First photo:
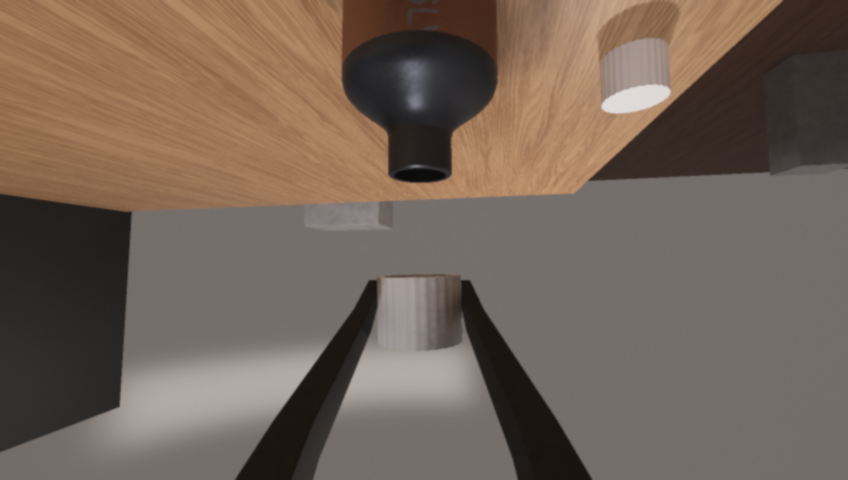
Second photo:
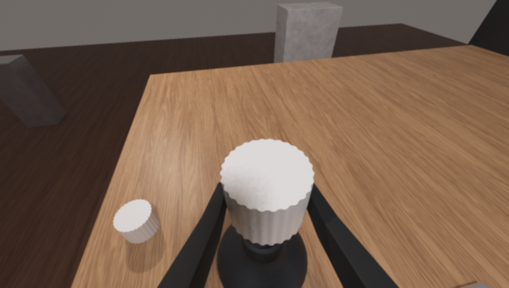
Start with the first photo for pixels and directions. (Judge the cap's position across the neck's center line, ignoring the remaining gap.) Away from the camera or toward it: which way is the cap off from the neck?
toward
